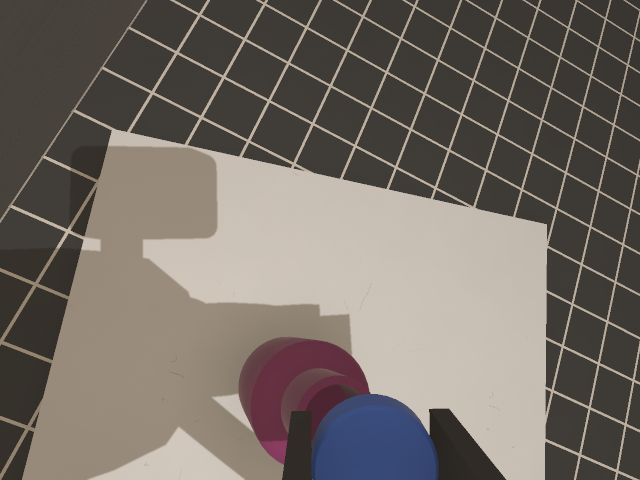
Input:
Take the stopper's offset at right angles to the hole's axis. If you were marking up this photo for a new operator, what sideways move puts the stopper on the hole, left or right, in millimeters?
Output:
Left, 5 mm

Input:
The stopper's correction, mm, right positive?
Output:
-5 mm

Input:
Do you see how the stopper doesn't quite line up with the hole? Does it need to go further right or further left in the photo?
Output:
It needs to go further left.

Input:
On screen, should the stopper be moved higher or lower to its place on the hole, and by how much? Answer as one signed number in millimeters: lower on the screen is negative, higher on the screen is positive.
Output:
-1 mm

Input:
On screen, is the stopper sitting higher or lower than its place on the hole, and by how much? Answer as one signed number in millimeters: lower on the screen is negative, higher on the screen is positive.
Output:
+1 mm

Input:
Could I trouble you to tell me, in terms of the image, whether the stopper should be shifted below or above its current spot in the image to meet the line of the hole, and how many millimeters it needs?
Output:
Below, 1 mm

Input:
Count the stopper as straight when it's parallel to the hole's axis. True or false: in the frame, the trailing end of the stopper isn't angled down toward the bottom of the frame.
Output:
False

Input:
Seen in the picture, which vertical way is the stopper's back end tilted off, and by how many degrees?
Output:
Down, 11°

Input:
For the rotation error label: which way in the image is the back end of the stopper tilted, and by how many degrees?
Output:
Left, 14°

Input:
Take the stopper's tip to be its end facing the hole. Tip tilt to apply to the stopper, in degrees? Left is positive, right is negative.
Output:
+14°

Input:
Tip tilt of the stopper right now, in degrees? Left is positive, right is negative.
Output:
-14°
